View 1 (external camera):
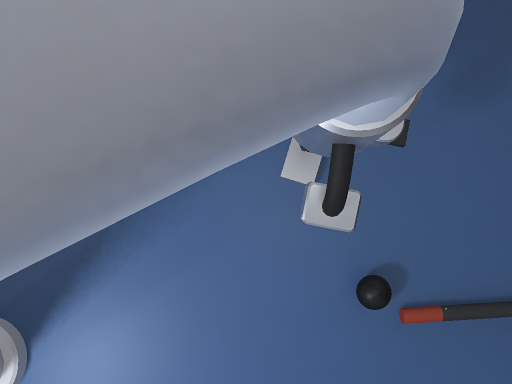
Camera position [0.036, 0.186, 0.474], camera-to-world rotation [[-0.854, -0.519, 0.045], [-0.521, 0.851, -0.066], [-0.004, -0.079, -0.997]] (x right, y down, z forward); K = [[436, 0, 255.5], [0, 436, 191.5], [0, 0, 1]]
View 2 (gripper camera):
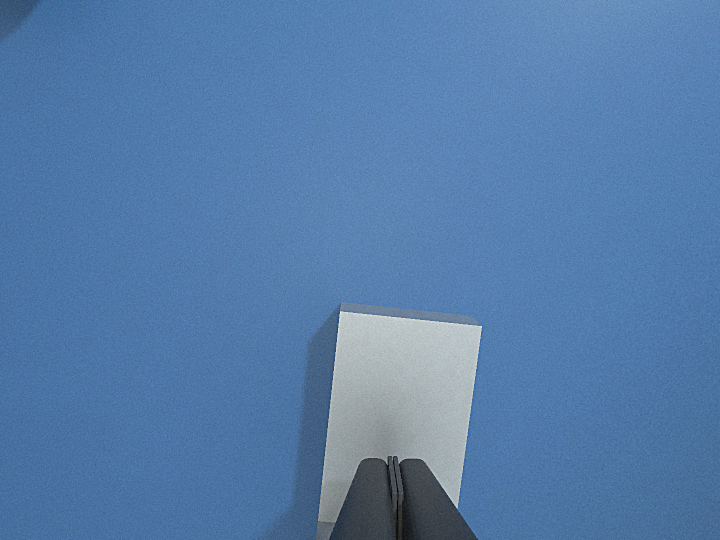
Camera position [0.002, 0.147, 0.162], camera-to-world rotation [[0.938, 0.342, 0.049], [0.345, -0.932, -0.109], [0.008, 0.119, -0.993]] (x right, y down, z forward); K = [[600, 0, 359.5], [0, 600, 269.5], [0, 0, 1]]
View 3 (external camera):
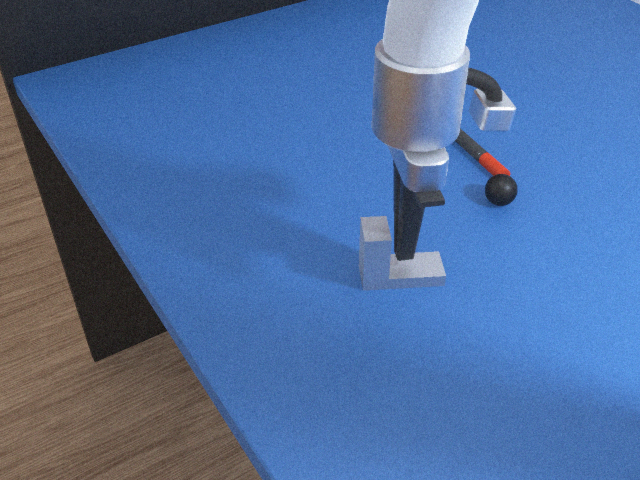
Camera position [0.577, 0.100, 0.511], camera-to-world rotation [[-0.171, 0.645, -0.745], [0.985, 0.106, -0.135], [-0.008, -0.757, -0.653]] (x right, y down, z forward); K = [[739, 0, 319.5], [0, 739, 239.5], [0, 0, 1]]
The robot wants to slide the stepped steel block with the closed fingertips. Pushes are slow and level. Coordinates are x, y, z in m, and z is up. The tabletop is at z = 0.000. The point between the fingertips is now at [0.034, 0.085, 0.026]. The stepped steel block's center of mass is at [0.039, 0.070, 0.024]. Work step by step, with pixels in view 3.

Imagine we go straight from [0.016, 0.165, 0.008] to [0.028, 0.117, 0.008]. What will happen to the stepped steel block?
Center of mass: [387, 259]
Path: [483, 265] to [434, 268]
The line of the push goes through the center of mass.
That leaves almost no lever to turn it.
Answer: It slides along with almost no turn.
